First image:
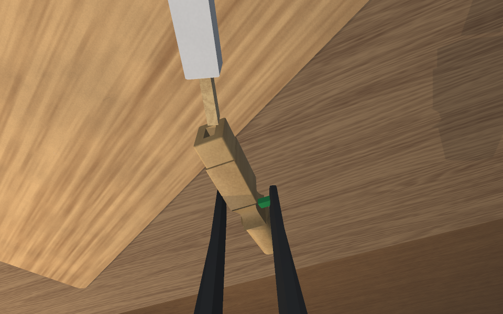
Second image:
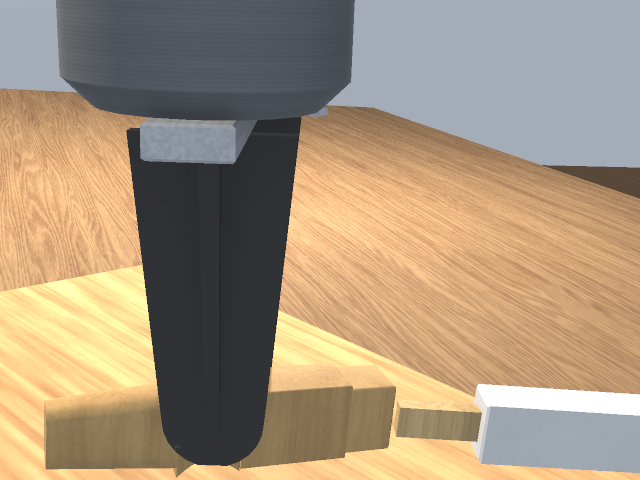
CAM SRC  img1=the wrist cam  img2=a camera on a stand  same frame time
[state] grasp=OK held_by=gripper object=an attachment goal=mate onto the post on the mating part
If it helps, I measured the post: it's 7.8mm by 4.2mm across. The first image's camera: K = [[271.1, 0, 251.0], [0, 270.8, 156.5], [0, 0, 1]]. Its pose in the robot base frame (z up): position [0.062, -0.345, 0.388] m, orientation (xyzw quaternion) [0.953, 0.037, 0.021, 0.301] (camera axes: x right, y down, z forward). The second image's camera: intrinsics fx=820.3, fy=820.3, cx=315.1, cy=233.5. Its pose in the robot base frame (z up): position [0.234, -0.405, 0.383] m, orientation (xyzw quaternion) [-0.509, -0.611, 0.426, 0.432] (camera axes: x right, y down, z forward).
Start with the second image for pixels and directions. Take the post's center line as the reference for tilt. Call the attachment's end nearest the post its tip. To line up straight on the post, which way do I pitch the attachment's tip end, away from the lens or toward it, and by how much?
Toward the lens, 15°

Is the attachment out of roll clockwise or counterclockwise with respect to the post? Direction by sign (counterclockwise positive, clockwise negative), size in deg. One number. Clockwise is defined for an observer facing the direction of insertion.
0

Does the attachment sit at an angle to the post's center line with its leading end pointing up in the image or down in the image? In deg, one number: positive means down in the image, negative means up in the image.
-8
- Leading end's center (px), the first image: (209, 131)
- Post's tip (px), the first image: (214, 120)
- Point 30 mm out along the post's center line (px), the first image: (224, 177)
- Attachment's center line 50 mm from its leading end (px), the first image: (253, 211)
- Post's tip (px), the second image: (396, 418)
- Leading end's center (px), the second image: (381, 405)
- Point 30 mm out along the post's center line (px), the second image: (273, 410)
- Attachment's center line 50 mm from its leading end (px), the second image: (177, 423)
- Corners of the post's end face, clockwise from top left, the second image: (397, 399), (400, 407), (396, 436), (393, 428)
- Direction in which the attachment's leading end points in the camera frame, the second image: [0.94, 0.00, 0.35]
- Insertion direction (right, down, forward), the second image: [0.99, 0.08, 0.07]
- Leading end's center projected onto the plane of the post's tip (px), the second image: (396, 406)
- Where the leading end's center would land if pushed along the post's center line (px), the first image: (208, 123)
